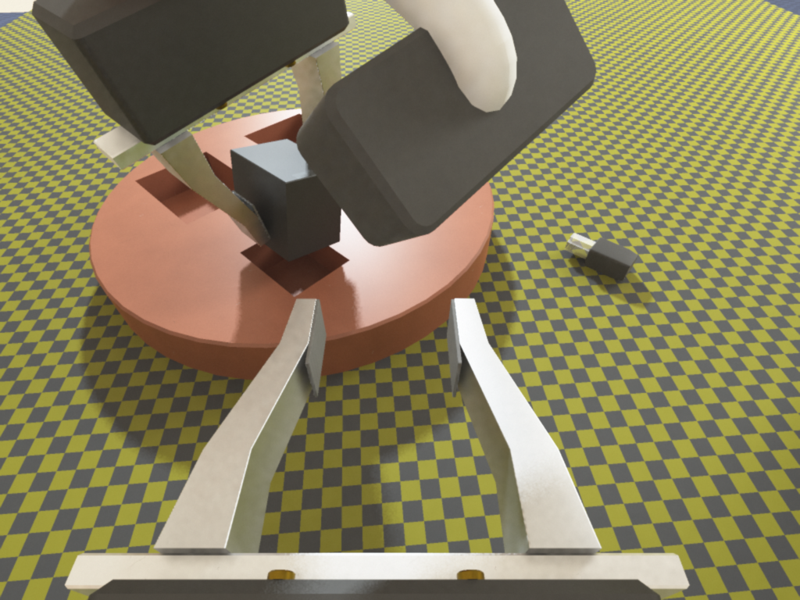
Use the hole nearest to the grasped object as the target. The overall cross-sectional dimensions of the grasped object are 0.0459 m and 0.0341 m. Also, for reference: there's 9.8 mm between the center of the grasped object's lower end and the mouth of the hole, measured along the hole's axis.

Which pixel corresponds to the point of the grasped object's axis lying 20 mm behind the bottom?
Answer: (287, 200)

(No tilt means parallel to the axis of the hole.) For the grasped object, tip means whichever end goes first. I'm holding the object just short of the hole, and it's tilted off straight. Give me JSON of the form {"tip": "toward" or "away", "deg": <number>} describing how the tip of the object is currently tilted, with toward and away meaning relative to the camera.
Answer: {"tip": "toward", "deg": 6.6}

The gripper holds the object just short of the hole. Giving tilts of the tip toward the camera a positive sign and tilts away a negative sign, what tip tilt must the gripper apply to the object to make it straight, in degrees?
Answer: -6.6°

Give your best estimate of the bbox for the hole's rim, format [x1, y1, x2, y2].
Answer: [239, 222, 350, 297]

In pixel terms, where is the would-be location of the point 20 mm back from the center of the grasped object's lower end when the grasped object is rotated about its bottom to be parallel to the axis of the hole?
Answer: (281, 203)

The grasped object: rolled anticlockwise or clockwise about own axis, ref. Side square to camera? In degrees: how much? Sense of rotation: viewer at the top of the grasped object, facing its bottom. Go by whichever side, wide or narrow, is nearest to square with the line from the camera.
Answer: 35.1 deg anticlockwise

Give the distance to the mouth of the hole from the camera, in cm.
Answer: 25.5 cm

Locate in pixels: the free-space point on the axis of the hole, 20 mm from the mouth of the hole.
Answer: (287, 227)

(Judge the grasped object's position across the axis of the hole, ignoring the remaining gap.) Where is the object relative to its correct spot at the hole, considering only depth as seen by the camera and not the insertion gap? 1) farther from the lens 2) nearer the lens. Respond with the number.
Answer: 1

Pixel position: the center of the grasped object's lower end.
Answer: (289, 233)

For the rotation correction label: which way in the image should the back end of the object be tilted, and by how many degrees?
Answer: Left, 9.9°

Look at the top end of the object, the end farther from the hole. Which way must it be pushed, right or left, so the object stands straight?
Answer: Left

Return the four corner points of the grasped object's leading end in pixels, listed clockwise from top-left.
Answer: (239, 225), (289, 210), (338, 242), (288, 261)

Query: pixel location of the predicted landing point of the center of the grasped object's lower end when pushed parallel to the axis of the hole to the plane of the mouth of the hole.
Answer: (292, 247)

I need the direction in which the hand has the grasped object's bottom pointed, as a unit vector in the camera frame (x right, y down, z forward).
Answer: [-0.12, 0.78, 0.61]

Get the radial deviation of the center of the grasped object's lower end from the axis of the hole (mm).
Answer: 8.1

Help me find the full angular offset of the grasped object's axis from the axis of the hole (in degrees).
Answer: 11.9
